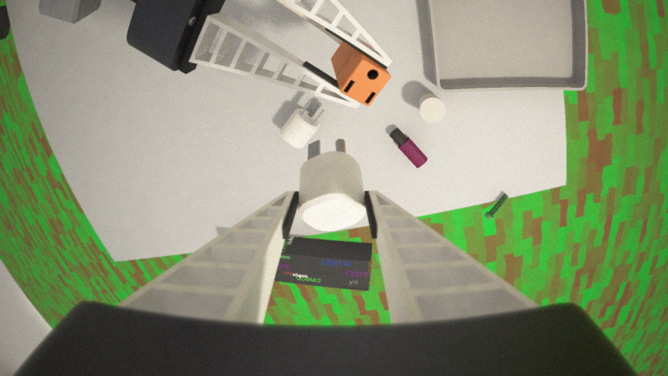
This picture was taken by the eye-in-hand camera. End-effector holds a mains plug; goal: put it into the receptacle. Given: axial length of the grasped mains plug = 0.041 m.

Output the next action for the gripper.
Tilt the mains plug's back end 7 degrees to the right and 7 degrees toward the viewer, pivoting on its tip. Turn it 26 degrees anticlockwise, as seen from its back end. Move the mains plug 25 mm to the right and 22 mm toward the viewer. Then push it straight in.
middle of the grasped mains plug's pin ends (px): [330, 146]
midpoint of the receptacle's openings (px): [365, 84]
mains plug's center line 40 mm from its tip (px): [332, 214]
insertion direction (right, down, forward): [-0.13, -0.69, 0.71]
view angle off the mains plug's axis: 45 degrees
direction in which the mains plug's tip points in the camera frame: [-0.04, -0.80, 0.61]
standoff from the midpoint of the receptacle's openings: 11 mm
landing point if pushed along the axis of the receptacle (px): [327, 134]
